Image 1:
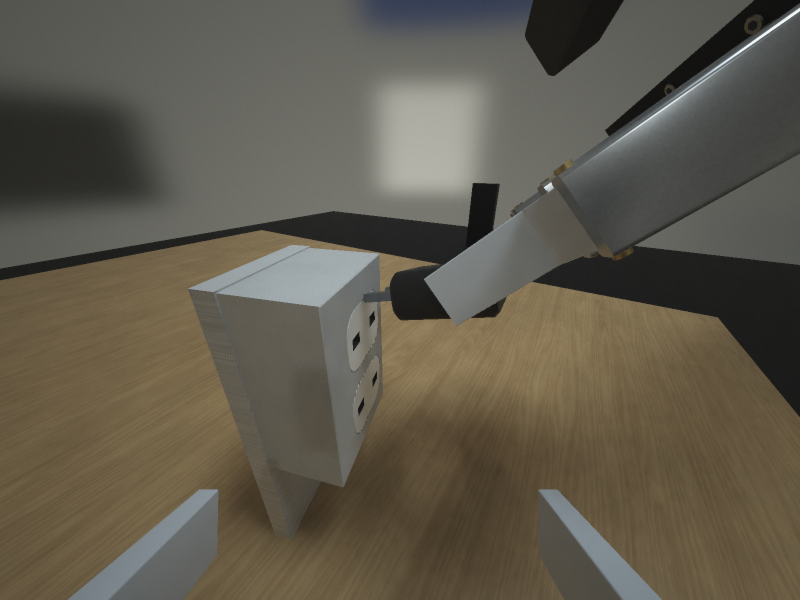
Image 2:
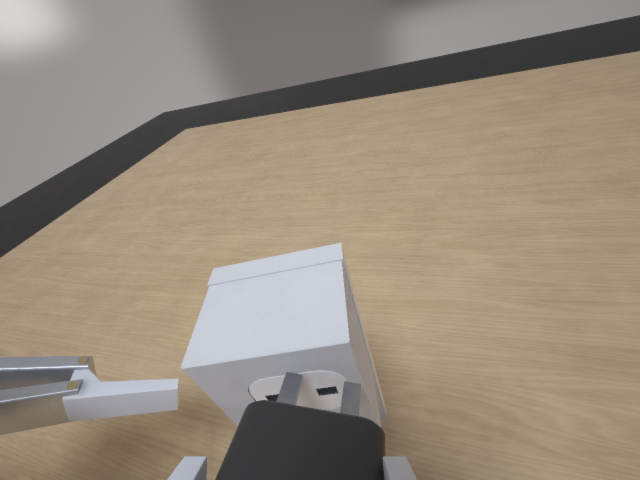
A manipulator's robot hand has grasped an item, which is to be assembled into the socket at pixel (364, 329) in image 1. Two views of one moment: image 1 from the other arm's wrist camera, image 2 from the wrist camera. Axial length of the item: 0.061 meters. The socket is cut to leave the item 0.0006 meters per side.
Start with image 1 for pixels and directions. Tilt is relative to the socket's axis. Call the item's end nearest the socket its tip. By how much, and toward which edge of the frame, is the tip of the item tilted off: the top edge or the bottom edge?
9° toward the bottom edge
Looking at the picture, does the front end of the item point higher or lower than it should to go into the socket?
lower
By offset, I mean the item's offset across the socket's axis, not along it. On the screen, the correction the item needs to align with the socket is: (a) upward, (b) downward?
(b) downward
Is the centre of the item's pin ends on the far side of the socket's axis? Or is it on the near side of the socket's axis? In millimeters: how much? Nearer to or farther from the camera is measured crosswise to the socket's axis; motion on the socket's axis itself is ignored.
4 mm to the far side
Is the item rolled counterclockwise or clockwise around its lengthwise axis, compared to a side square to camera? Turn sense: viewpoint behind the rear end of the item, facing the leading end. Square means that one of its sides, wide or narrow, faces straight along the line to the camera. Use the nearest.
Counterclockwise
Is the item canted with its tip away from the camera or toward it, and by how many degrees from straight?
Tip away from the camera, 14°
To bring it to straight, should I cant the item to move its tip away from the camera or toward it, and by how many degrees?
Tip toward the camera, 14°
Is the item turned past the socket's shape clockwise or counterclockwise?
clockwise
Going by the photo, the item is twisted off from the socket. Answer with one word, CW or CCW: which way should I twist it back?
CCW
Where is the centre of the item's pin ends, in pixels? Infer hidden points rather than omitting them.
(377, 293)
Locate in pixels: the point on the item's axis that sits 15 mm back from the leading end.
(403, 291)
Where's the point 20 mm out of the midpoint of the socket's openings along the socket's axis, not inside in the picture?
(403, 334)
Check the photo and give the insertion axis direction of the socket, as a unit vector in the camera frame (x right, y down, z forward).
[-0.97, -0.11, 0.22]
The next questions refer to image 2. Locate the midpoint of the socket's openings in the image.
(301, 394)
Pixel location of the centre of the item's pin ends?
(323, 380)
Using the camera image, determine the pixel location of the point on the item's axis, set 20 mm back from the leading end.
(312, 431)
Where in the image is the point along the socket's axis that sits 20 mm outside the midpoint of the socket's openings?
(299, 449)
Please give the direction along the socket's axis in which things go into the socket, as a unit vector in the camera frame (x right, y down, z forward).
[-0.01, -0.62, 0.79]
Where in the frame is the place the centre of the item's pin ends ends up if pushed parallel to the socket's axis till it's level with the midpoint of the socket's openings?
(323, 372)
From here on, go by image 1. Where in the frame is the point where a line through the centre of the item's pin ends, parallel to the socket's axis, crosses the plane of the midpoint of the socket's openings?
(372, 293)
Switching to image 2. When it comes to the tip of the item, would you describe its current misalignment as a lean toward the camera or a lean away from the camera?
Away
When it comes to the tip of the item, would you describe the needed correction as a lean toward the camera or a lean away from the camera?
Toward
